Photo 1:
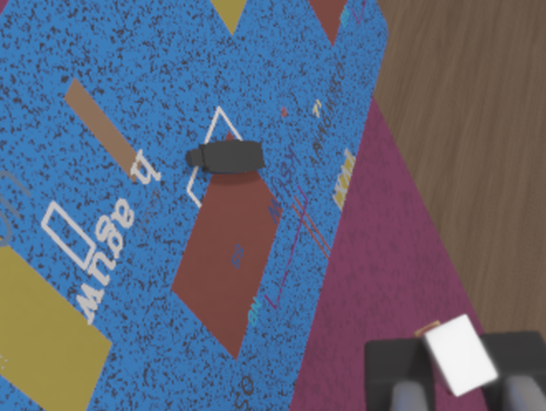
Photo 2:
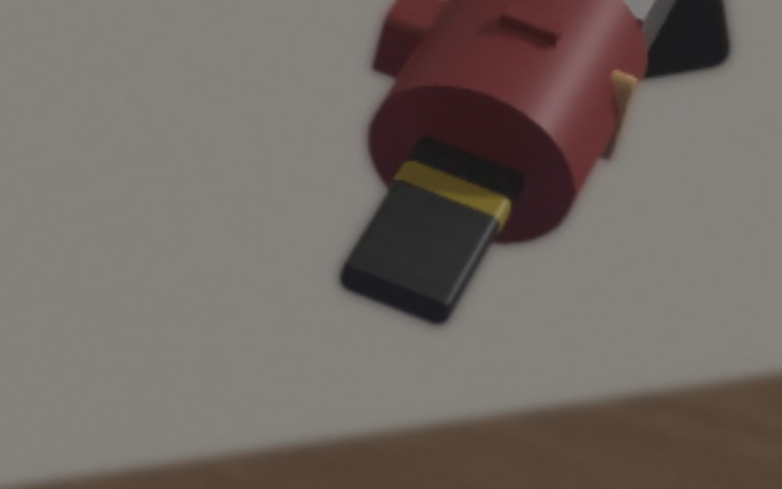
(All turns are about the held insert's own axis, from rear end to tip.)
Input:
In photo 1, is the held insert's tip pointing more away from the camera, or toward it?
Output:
away
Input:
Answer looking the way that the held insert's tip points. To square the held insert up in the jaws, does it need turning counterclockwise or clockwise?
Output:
clockwise
